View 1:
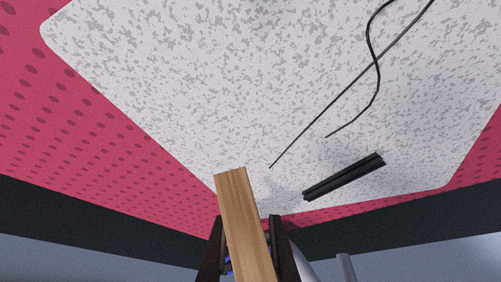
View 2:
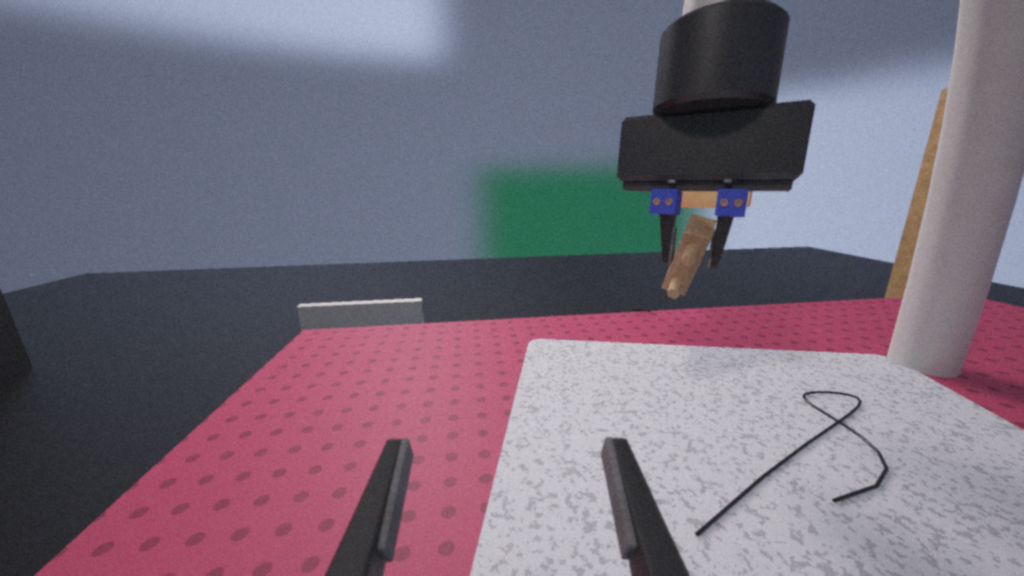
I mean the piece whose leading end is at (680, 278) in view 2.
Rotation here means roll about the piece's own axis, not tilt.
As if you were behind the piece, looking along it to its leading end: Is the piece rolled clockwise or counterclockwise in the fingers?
Counterclockwise
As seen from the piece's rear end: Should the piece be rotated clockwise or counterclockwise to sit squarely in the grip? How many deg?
Clockwise, 15.9°
